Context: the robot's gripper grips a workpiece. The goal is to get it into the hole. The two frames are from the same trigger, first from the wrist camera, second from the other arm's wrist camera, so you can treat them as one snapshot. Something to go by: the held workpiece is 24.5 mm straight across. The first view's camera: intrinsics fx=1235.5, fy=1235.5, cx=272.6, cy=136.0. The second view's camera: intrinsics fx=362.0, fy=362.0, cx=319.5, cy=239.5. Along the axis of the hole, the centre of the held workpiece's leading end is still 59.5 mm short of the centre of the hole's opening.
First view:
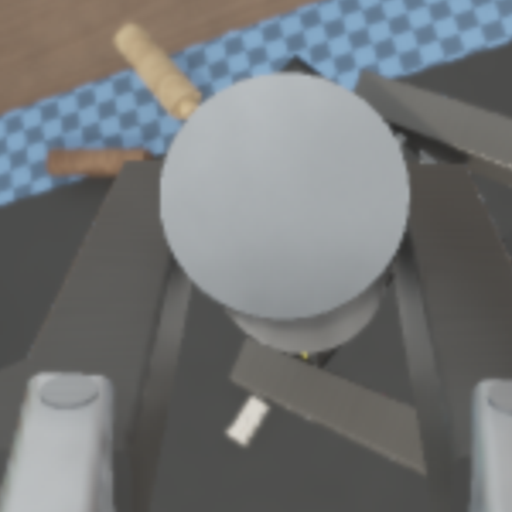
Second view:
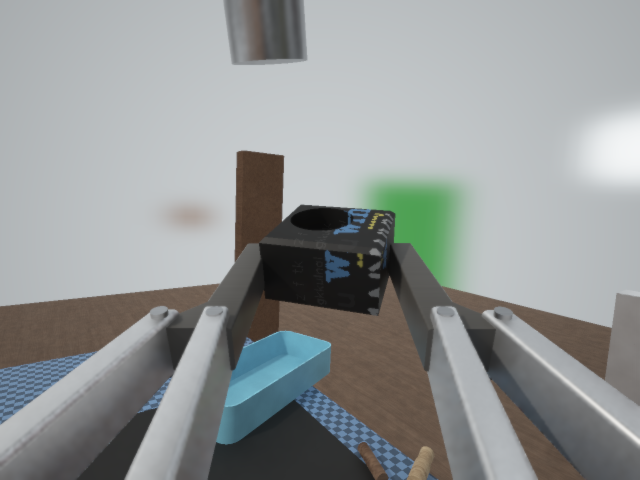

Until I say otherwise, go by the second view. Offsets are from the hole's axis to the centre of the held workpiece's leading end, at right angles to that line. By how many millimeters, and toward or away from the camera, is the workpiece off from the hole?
11.8 mm toward the camera.
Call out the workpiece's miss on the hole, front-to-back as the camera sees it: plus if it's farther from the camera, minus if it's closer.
-11.8 mm
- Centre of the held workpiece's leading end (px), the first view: [302, 267]
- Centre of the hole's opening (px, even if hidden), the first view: [271, 213]
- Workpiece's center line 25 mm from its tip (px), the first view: [296, 243]
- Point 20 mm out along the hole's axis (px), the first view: [268, 193]
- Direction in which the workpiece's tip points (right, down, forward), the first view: [0.05, 0.23, 0.97]
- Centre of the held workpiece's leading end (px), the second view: [269, 62]
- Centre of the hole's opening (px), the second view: [321, 218]
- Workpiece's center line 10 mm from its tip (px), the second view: [266, 26]
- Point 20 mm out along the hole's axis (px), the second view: [320, 171]
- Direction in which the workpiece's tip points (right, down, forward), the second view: [0.06, 0.92, 0.39]
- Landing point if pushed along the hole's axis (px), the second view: [283, 231]
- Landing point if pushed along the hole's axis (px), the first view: [304, 310]
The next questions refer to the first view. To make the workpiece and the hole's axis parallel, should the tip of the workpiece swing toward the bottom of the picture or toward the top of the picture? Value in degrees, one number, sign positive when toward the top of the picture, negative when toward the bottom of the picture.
-1
